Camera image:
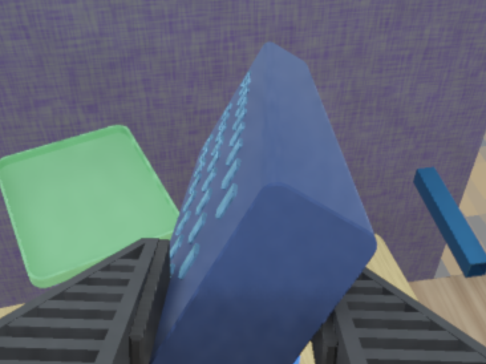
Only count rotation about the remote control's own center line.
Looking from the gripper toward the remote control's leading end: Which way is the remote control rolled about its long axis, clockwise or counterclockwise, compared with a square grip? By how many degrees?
28° clockwise
